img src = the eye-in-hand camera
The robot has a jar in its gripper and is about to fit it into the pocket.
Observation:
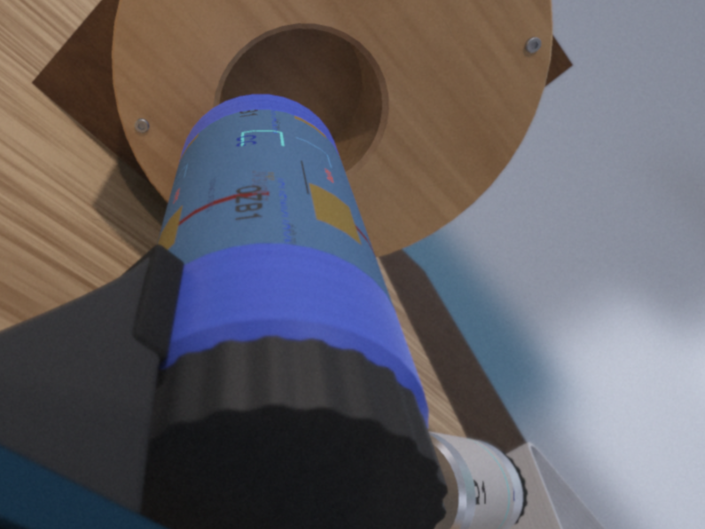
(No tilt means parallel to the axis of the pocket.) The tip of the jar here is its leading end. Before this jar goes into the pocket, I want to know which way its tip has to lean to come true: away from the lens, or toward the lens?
Away from the lens

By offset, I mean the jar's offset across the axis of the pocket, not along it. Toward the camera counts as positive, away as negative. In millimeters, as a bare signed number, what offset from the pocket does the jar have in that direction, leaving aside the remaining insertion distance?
-12

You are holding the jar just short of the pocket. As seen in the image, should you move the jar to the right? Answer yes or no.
Yes

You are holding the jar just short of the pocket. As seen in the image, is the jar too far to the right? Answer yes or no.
No

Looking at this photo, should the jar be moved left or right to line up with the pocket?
It should be moved right.
